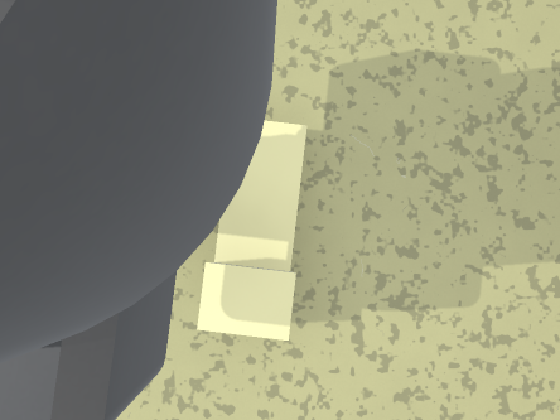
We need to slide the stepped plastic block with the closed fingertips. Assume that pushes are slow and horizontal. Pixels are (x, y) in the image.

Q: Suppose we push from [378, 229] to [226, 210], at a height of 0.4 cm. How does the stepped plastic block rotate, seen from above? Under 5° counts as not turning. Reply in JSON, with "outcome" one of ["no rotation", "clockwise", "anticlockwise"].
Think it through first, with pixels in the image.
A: In the image, it goes mostly left.
The center of mass is at [254, 248].
The push's line passes above the center of mass.
Pushing left, above the center of mass, turns it counterclockwise.
Answer: {"outcome": "anticlockwise"}
